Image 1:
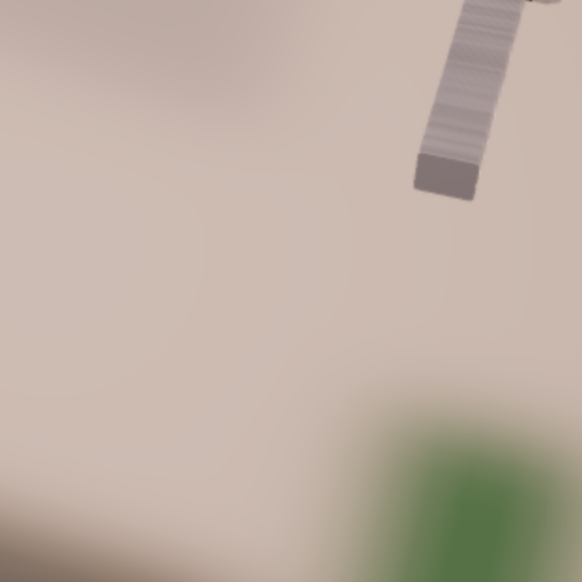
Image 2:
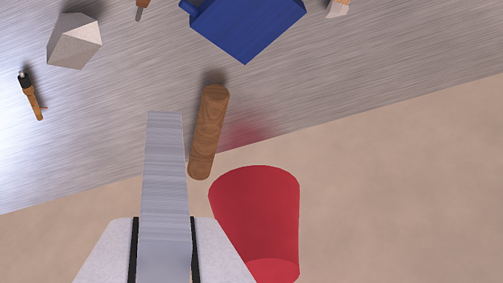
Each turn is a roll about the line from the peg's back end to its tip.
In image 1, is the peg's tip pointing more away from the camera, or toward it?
toward
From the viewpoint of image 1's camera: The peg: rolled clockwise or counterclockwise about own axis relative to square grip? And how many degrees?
counterclockwise, 3.5°
